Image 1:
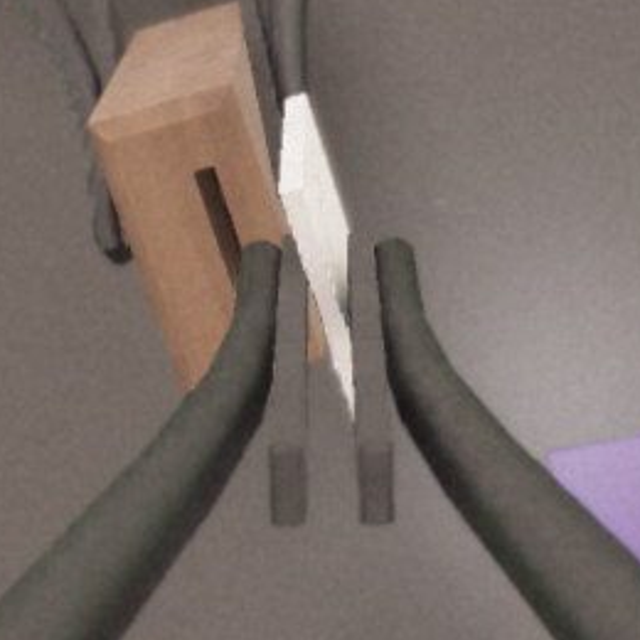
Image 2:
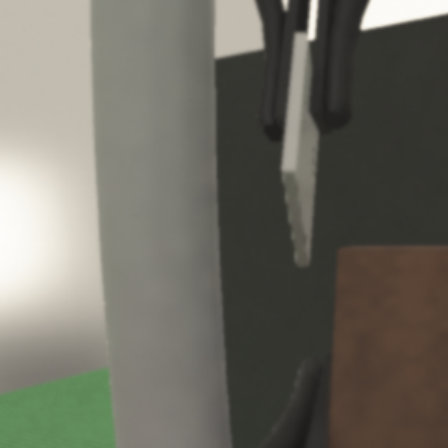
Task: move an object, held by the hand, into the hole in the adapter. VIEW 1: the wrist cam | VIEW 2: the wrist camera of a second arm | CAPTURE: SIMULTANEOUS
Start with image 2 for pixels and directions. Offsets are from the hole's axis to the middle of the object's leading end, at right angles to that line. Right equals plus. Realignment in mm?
15 mm

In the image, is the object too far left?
Yes

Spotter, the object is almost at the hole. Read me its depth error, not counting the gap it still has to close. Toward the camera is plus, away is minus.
+7 mm

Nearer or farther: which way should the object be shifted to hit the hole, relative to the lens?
Farther

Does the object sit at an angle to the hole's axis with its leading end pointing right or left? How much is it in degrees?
0°

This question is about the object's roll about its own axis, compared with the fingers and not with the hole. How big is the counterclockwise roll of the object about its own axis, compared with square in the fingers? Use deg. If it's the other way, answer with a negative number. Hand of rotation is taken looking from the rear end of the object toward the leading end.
16
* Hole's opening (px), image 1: (235, 262)
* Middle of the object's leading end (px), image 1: (327, 197)
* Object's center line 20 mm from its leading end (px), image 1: (329, 263)
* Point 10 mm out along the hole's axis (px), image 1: (230, 293)
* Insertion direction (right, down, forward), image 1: [0.00, -0.27, 0.96]
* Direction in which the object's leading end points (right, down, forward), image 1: [0.00, -0.27, 0.96]
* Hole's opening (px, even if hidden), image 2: (383, 317)
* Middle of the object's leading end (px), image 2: (296, 222)
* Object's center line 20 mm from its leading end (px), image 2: (303, 133)
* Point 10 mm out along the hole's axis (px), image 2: (384, 268)
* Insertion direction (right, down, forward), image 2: [0.00, 0.81, -0.58]
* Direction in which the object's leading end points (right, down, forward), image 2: [0.00, 0.81, -0.58]
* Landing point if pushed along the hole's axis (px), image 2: (290, 286)
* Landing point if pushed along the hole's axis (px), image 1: (327, 163)

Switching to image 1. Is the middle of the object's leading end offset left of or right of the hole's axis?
Right

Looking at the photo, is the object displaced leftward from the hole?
No
